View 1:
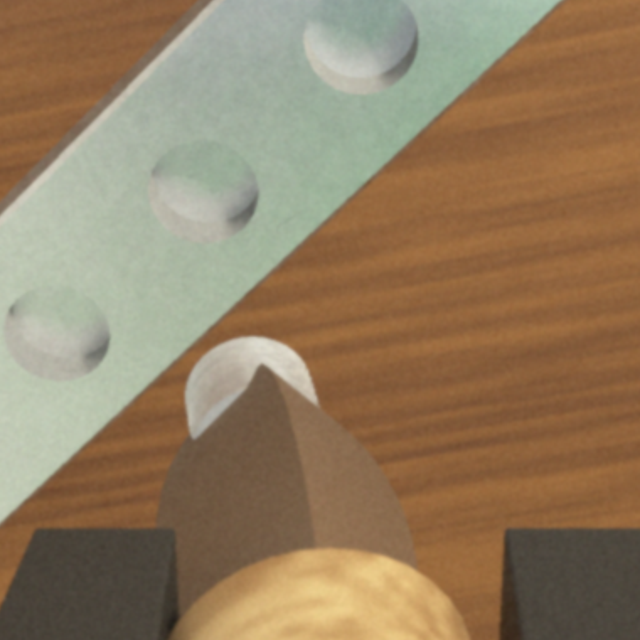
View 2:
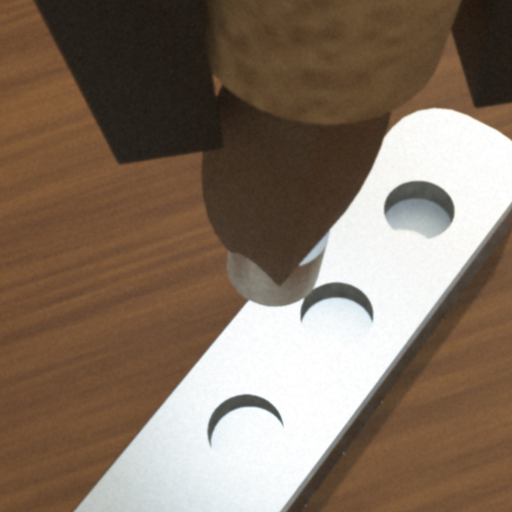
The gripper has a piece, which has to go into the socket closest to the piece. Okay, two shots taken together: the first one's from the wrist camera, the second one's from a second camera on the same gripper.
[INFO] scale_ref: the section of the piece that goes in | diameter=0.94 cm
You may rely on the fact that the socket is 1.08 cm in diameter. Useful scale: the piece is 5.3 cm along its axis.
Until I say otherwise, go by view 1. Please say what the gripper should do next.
Swing the piece's back end 9° to the left, pivoting on its tip. Shift the piece 0.63 cm to the left and 0.19 cm away from the viewer. Then guide it straight in.
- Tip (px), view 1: (248, 391)
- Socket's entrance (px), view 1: (203, 192)
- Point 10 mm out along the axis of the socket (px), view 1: (195, 231)
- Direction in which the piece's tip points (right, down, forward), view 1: [-0.15, -0.40, 0.90]
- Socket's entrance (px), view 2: (245, 430)
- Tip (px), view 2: (272, 268)
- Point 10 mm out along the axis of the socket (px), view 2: (239, 403)
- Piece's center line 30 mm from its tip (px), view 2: (309, 73)
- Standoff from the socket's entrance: 4.29 cm
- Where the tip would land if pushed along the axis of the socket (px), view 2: (291, 417)
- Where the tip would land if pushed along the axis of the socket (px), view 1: (269, 184)
